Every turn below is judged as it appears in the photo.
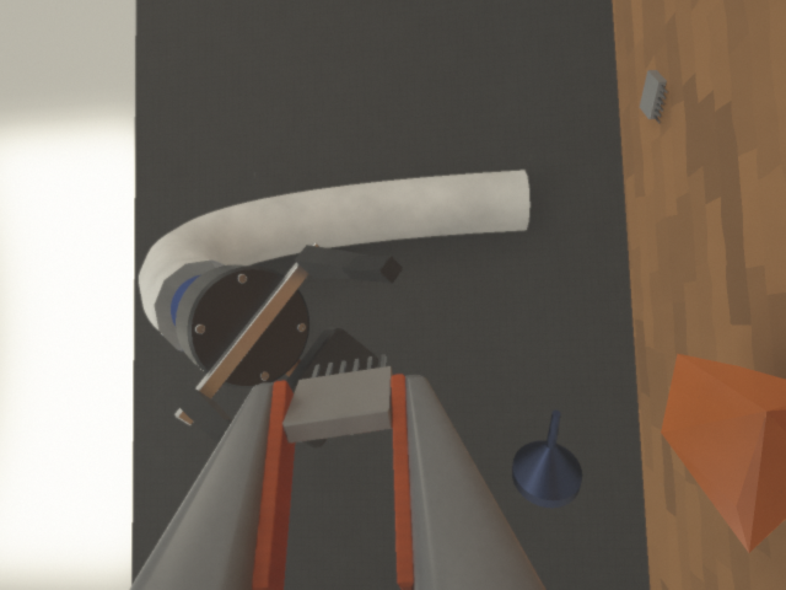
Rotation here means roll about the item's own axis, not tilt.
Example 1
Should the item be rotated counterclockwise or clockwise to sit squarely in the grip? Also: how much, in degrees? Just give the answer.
clockwise, 6.1°
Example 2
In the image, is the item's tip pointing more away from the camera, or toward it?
away
